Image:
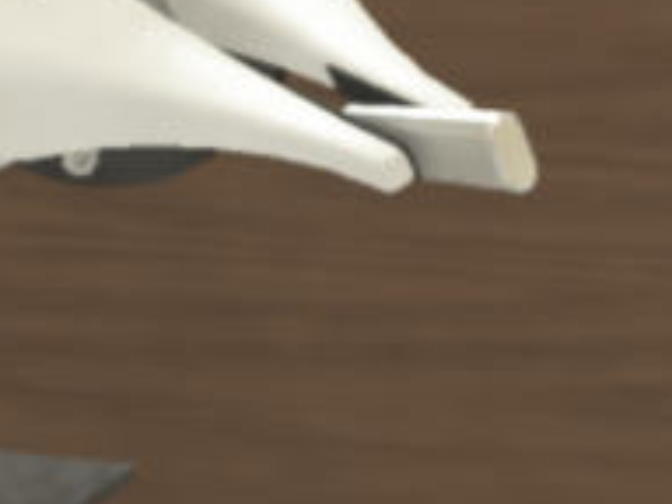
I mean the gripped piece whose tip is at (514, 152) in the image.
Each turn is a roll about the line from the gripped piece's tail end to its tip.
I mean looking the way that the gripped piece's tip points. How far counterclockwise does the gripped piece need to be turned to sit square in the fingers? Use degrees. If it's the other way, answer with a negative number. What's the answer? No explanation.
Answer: -9.4
